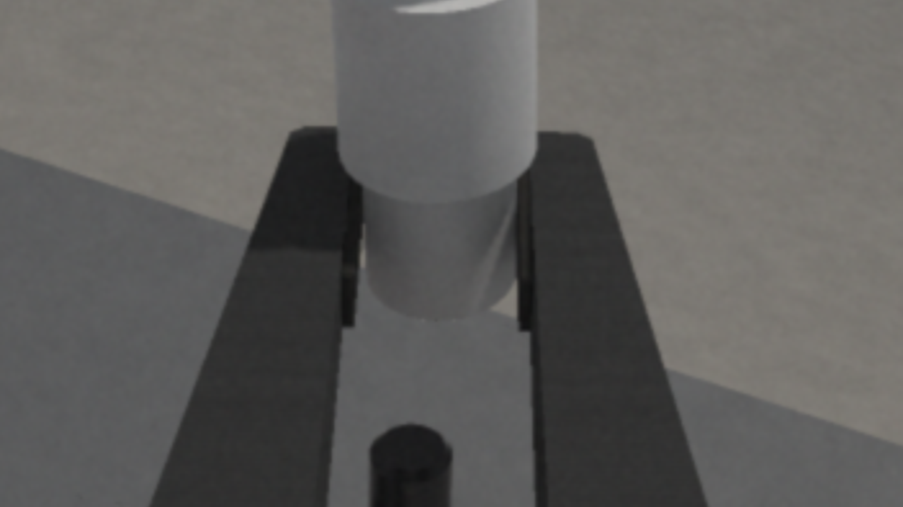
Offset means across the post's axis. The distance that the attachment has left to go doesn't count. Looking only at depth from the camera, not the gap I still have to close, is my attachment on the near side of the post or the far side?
It's on the far side.
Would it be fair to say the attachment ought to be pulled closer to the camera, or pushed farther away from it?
pulled
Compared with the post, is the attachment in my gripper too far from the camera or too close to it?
It's too far from the camera.
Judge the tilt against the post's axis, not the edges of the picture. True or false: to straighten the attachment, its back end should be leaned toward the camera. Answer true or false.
false
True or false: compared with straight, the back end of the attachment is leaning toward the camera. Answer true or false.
true
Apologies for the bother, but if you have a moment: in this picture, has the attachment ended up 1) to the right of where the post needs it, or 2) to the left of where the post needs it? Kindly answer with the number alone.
1
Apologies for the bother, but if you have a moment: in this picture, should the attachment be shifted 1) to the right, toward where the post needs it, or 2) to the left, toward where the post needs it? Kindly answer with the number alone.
2
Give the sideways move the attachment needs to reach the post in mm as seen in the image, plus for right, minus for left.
-3 mm
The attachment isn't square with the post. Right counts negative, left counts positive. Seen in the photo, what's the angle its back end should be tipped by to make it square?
-2.7°
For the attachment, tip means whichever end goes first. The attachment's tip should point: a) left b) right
a
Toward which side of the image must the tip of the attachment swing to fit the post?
Left
